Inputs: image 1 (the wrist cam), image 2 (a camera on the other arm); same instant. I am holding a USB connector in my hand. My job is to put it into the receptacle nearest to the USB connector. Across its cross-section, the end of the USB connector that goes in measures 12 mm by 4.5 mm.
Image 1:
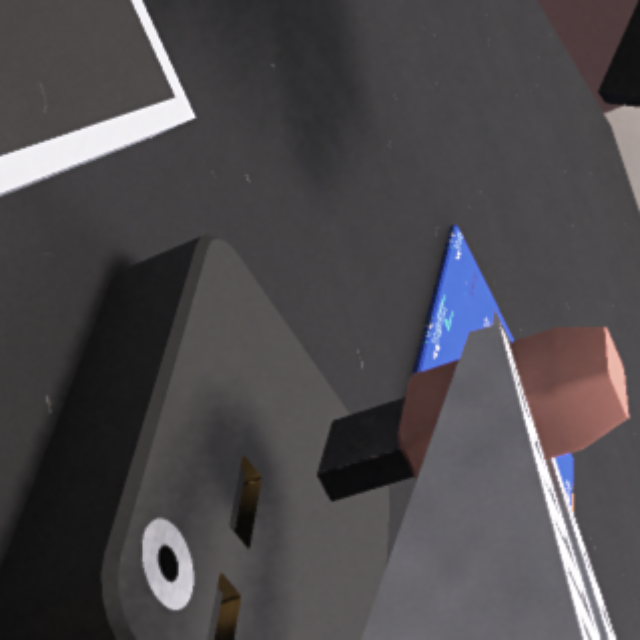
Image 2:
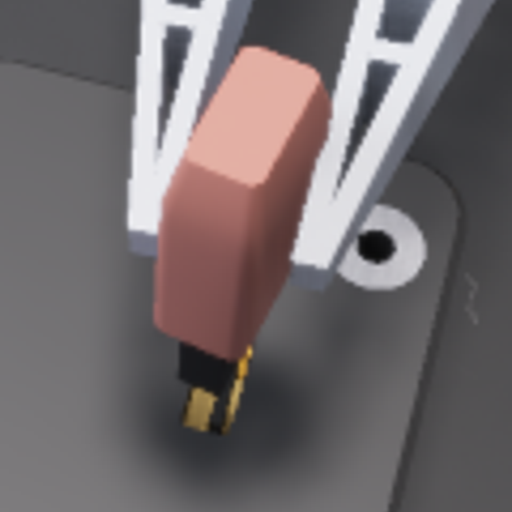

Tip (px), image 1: (330, 460)
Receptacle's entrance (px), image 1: (246, 500)
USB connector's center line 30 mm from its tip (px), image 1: (552, 391)
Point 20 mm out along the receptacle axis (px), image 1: (384, 452)
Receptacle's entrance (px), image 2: (218, 376)
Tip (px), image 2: (225, 339)
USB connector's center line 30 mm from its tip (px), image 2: (245, 170)
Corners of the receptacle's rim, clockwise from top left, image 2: (210, 318), (257, 330), (227, 436), (179, 423)
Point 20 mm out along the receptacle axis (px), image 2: (239, 283)
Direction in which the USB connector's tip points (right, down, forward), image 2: [0.09, 0.45, 0.89]
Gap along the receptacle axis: 1.22 cm
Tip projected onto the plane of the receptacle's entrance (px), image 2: (213, 393)
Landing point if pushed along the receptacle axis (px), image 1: (248, 489)
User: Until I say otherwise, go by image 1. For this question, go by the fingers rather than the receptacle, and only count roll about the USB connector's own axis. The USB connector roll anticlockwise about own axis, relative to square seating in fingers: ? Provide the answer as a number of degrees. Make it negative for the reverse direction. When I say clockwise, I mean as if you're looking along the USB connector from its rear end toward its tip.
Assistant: -11
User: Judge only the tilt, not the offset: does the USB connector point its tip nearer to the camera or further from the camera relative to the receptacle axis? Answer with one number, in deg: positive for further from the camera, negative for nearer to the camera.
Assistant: -1
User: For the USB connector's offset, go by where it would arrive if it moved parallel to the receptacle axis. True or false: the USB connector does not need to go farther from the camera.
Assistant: True
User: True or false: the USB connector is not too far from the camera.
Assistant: False
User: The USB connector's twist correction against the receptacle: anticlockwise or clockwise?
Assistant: The twist correction is anticlockwise.
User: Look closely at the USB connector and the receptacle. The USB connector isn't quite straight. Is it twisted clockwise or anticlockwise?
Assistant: clockwise
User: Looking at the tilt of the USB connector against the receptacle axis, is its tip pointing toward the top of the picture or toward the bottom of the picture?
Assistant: Up
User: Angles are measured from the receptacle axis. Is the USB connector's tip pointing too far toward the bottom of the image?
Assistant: No
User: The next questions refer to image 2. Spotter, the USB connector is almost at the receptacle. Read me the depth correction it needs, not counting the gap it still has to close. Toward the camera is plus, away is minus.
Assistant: -1.9 mm
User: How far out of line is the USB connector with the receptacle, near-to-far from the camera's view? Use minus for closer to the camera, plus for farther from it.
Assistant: -1.9 mm
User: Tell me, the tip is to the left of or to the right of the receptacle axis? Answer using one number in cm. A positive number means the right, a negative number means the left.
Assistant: -0.02
